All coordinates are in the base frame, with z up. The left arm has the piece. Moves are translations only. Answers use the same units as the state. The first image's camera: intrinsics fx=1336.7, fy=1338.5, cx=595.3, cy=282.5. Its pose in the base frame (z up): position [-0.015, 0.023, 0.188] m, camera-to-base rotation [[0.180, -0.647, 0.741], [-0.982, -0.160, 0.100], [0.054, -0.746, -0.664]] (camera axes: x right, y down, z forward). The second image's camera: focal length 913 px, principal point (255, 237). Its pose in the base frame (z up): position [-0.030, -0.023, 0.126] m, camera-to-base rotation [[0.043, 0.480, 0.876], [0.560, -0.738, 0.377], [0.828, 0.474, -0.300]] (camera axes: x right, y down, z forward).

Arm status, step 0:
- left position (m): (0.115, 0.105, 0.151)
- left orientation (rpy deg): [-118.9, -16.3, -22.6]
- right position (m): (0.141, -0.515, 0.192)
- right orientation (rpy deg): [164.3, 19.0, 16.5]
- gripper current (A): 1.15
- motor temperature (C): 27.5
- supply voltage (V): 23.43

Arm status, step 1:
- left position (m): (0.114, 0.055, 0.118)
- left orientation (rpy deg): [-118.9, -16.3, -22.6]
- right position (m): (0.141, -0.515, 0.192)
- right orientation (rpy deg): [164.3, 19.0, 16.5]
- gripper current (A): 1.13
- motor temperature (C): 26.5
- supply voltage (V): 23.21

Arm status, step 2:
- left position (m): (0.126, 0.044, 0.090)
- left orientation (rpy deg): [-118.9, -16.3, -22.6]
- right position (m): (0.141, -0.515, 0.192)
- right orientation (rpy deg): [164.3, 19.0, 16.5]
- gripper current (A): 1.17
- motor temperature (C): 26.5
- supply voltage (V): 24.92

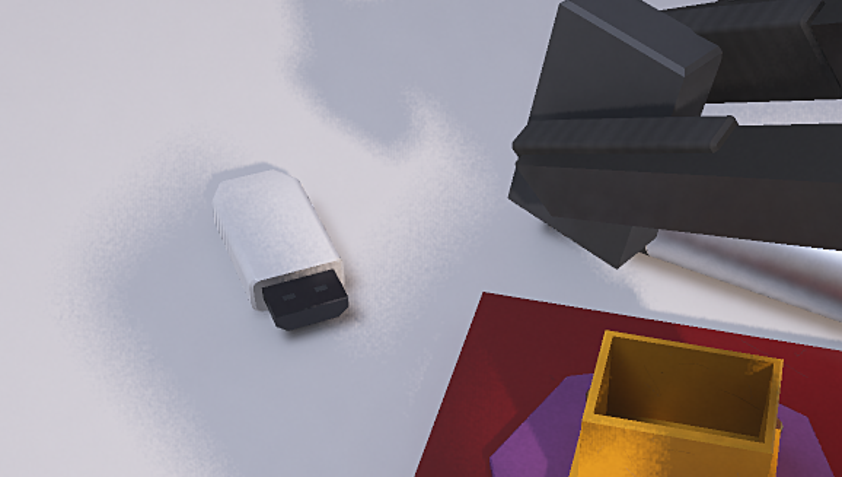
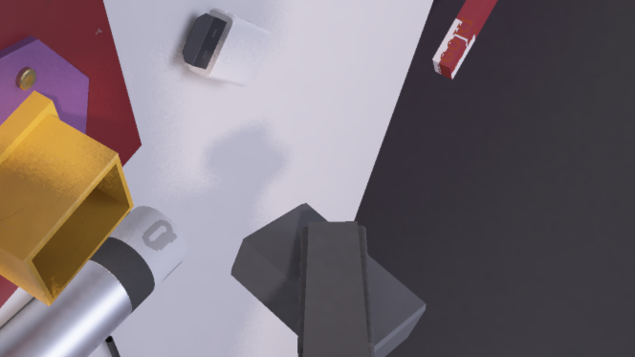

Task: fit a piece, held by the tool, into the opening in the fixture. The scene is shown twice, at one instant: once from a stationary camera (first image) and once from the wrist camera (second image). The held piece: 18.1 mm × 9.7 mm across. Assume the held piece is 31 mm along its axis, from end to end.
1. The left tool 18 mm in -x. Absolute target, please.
(0.108, 0.044, 0.090)

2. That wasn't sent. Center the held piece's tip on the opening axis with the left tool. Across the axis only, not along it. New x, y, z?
(0.131, 0.027, 0.090)
